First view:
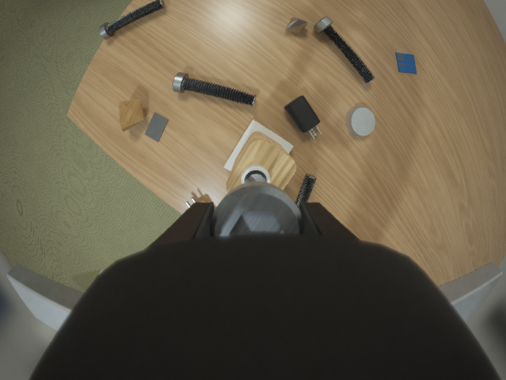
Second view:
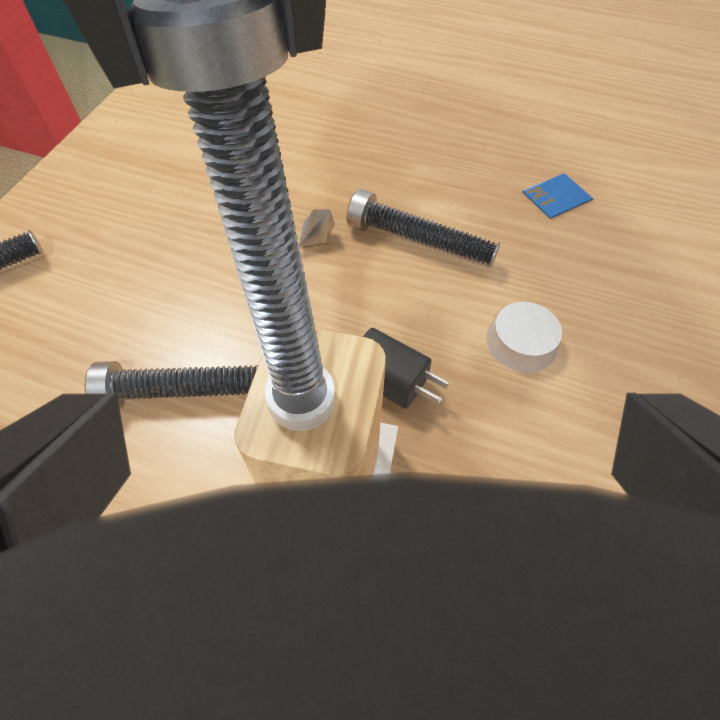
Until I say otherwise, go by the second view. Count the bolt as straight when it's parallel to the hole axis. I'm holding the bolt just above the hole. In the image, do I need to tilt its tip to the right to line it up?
No
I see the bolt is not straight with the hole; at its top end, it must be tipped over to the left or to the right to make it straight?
It must be tipped to the right.
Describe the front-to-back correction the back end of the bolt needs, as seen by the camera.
Leaning toward the camera
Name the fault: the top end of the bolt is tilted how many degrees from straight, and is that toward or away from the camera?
12 degrees away from the camera
